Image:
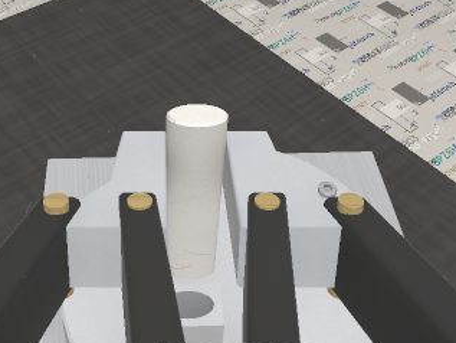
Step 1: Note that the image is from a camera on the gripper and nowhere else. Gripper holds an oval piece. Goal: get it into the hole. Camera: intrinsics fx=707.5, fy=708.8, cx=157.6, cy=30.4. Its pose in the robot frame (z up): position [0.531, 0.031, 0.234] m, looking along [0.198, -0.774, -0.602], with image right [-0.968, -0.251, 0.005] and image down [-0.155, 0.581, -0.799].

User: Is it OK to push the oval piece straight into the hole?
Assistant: No. Roll the oval piece 2° anticlockwise, as seen from its top. Then guide it straight in.
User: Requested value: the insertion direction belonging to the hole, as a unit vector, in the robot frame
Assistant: [0.00, 0.00, -1.00]
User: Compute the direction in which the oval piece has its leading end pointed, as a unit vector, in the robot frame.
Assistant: [0.00, 0.00, -1.00]
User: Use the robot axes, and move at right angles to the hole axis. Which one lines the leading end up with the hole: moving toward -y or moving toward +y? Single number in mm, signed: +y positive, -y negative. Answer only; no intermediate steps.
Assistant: 0
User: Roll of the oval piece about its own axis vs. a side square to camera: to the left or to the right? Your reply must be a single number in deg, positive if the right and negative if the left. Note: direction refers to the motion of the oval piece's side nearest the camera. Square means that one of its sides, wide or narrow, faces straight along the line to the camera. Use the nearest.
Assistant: +5
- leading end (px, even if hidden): (189, 269)
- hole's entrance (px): (187, 304)
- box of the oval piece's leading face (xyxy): [166, 259, 212, 279]
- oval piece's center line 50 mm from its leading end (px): (196, 127)
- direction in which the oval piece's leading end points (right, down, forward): [-0.01, 0.80, 0.60]
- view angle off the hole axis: 32°
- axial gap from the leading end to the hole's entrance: 16 mm
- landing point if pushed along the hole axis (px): (187, 303)
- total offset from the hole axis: 0 mm
